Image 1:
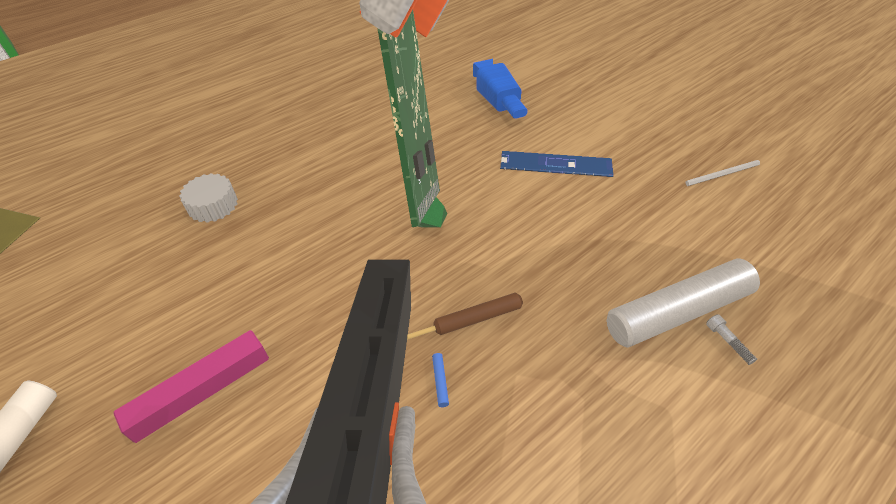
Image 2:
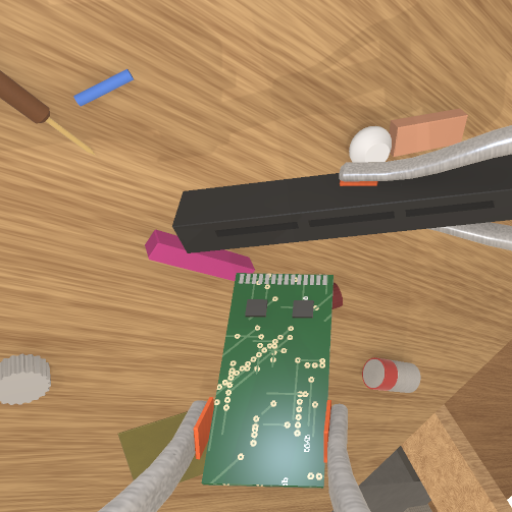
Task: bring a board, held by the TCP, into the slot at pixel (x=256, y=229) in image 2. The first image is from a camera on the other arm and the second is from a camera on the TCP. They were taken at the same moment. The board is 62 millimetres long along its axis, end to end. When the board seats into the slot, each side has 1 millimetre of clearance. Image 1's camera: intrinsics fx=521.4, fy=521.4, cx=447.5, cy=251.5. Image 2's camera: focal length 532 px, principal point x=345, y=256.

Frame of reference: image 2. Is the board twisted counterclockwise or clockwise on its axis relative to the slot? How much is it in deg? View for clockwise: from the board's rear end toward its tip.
clockwise, 8.5°

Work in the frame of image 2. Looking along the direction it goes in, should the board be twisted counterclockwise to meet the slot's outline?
Yes.

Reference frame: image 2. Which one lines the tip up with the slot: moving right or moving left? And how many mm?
left, 11.7 mm

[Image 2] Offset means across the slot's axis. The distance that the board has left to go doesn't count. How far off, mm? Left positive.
-11.7 mm

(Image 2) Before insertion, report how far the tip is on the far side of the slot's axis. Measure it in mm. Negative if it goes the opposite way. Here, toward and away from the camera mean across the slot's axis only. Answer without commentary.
-20.5

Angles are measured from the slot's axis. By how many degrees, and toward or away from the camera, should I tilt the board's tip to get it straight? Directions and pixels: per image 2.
8.3 degrees, away from the camera.

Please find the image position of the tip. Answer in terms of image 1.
x=427, y=207

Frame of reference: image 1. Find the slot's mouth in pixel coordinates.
x=383, y=300

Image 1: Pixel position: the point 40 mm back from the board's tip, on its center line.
x=401, y=42

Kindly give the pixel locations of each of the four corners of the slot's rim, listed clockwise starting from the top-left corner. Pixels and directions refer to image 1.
x=383, y=277, x=394, y=277, x=383, y=328, x=370, y=328

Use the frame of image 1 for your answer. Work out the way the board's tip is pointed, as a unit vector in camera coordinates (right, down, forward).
[0.14, 0.92, 0.36]

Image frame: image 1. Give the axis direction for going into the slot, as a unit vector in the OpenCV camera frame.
[0.00, 0.91, 0.40]

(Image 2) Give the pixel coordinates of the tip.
x=285, y=274

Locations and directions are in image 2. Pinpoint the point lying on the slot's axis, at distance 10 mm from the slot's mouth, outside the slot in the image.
x=253, y=248

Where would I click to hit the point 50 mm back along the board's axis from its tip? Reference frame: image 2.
x=268, y=436

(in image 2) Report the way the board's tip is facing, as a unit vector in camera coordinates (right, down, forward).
[0.03, -0.83, 0.55]

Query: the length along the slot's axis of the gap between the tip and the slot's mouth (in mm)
37.7 mm

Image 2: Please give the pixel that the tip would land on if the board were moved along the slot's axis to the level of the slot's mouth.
x=293, y=194

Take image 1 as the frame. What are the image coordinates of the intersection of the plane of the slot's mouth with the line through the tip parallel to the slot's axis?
x=429, y=331
